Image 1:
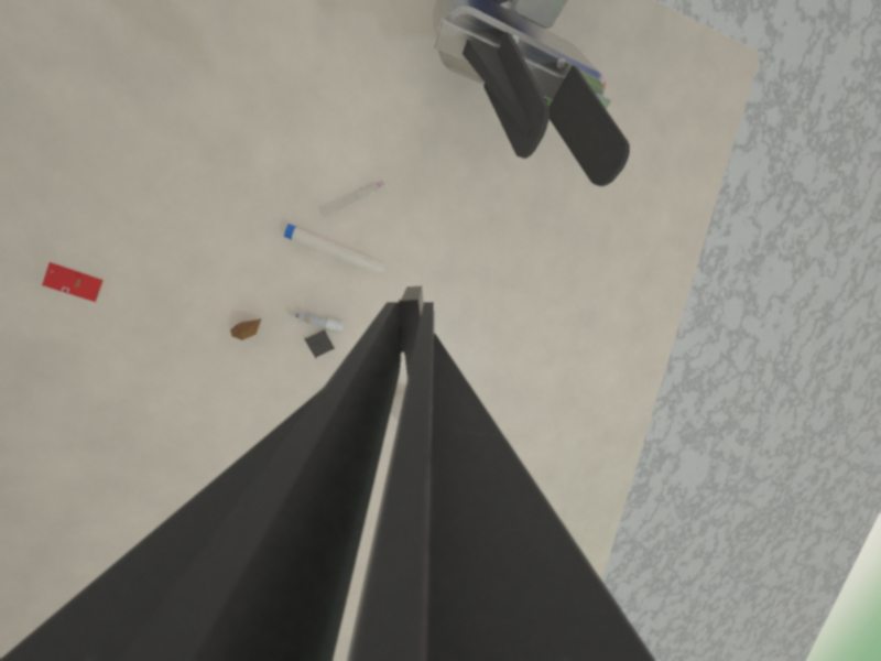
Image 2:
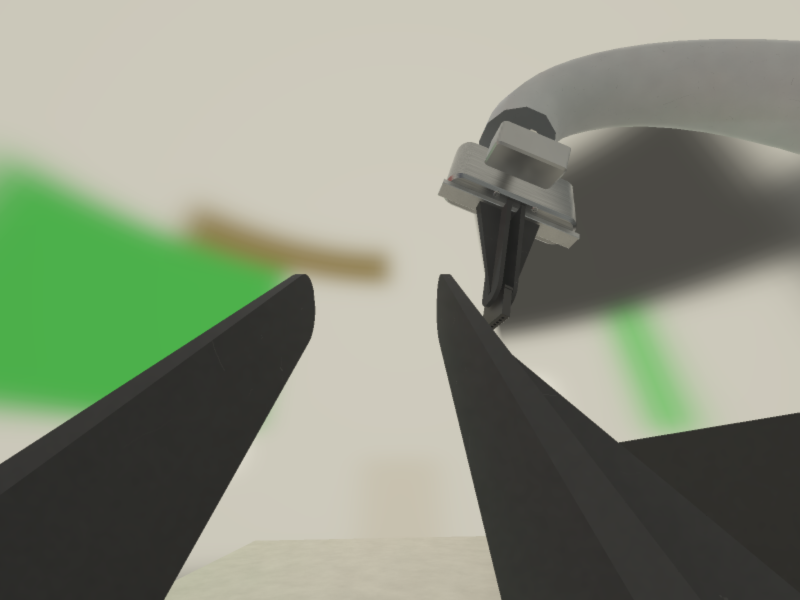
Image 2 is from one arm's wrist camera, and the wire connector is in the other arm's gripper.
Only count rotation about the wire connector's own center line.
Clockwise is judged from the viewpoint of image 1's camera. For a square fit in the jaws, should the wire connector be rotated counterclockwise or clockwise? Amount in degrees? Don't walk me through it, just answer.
4° clockwise
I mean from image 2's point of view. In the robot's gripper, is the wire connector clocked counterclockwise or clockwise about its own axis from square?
Clockwise
